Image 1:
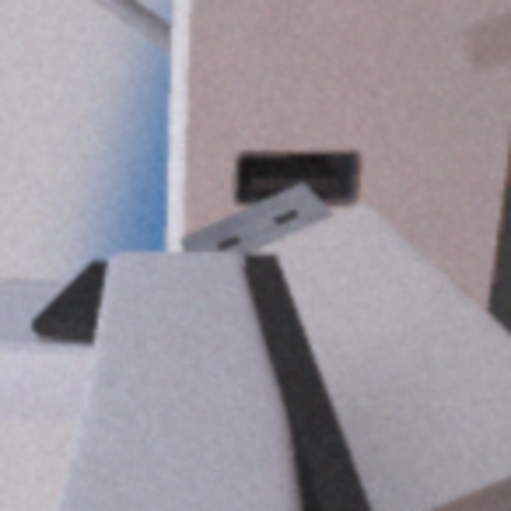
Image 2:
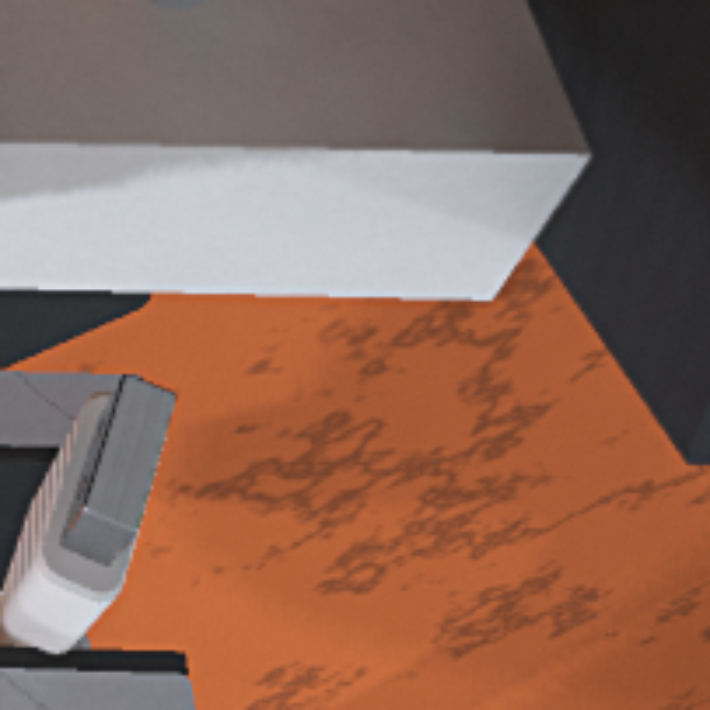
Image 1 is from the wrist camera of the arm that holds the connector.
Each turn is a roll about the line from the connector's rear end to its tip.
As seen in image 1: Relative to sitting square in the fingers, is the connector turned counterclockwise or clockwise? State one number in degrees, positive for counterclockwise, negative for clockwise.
22

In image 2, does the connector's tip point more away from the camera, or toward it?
Toward

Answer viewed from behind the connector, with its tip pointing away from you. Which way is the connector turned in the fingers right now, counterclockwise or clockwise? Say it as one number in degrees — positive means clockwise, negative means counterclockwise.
-22
